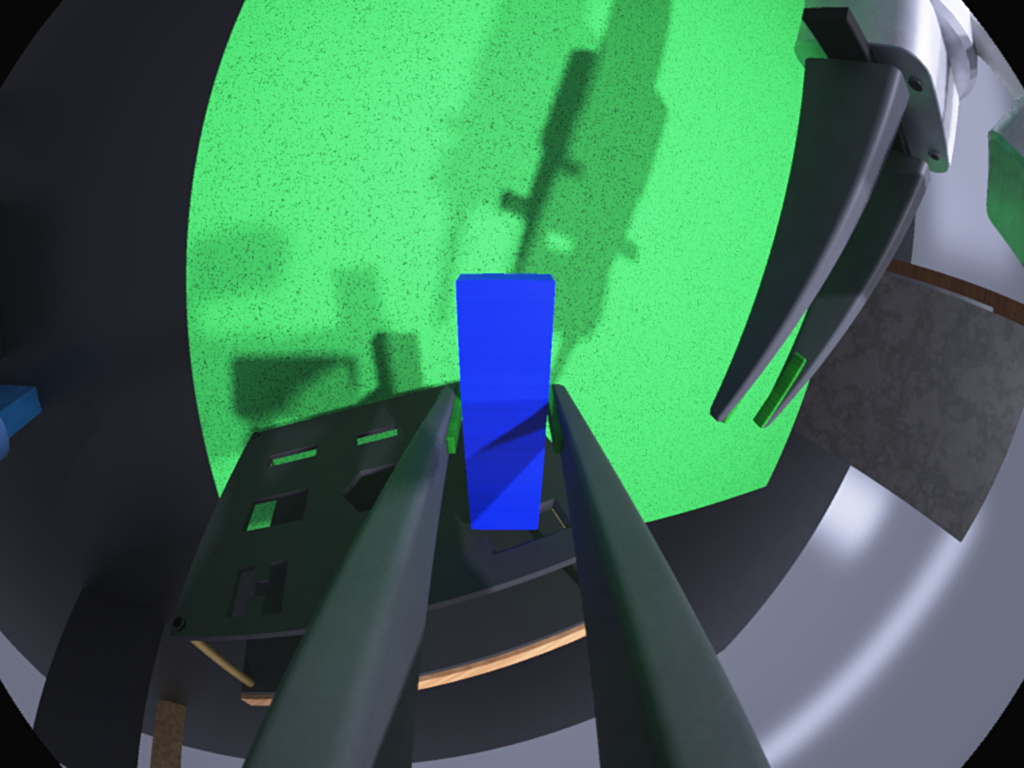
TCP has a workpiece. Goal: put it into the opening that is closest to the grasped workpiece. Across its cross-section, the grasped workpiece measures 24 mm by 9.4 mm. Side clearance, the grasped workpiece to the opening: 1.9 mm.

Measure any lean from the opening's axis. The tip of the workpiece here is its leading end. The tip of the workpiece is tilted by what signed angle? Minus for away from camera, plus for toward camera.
-3°
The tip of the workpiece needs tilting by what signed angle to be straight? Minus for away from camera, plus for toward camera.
+3°
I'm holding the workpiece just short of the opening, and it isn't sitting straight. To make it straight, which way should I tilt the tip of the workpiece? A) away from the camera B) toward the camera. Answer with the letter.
B
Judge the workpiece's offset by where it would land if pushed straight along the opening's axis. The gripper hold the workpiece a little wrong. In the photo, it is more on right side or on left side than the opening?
Left side
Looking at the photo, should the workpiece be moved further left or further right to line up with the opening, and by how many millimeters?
Further right, 7 mm
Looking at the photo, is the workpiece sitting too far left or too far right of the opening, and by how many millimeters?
Too far left, 7 mm
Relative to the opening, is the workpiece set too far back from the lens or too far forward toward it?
Too far back from the lens, 3 mm.
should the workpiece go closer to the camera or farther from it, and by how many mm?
closer to the camera, 3 mm
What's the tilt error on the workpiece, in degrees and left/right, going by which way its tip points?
7° left
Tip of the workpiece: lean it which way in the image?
Right
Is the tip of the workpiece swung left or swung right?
It's swung left.
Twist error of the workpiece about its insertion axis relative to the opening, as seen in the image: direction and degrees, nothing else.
clockwise 19°
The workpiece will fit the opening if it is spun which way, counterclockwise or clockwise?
counterclockwise
